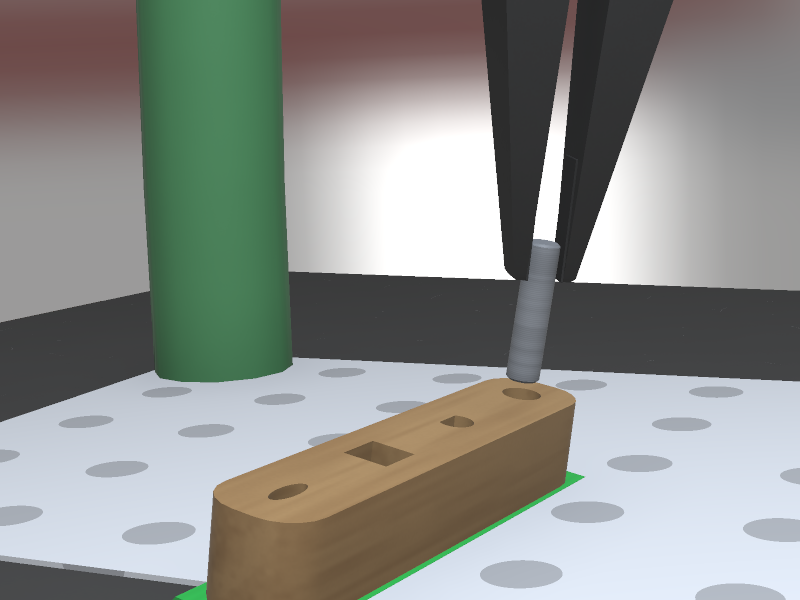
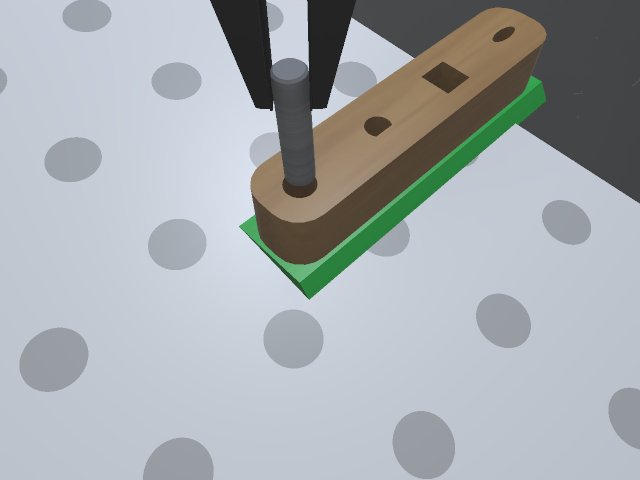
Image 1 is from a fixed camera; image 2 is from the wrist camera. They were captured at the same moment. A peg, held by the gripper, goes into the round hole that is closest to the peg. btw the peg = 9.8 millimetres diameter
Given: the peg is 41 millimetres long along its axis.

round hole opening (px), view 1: [521, 393]
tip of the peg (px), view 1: [522, 379]
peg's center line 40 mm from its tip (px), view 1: [543, 246]
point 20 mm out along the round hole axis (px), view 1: [529, 328]
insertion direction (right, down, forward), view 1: [-0.10, 0.97, 0.24]
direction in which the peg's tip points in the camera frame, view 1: [-0.13, 0.97, 0.23]
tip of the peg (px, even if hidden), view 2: [300, 175]
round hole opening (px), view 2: [299, 184]
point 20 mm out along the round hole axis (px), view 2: [297, 140]
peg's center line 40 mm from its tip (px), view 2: [289, 72]
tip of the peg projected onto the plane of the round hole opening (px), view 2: [300, 184]
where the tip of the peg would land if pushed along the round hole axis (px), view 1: [520, 393]
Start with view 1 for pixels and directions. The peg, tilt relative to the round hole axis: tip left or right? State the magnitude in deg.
left, 2 deg
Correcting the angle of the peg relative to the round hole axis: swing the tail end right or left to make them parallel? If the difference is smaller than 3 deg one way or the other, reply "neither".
neither
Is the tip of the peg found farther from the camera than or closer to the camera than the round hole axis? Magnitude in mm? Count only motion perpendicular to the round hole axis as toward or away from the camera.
0 mm
